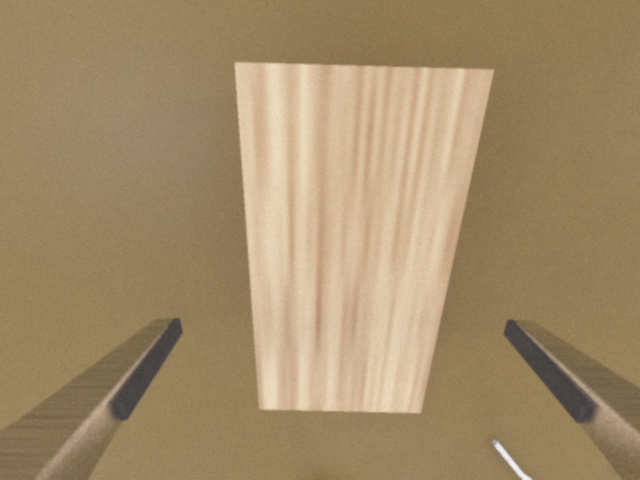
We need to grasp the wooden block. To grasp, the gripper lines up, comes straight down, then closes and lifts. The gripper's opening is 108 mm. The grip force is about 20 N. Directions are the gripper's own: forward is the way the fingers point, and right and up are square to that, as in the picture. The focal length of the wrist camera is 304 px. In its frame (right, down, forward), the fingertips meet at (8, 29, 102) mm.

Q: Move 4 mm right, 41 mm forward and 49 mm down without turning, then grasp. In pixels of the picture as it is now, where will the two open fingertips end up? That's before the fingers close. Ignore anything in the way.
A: (238, 351) and (445, 352)

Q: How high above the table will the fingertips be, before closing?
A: 17 mm

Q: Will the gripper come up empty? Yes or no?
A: Yes
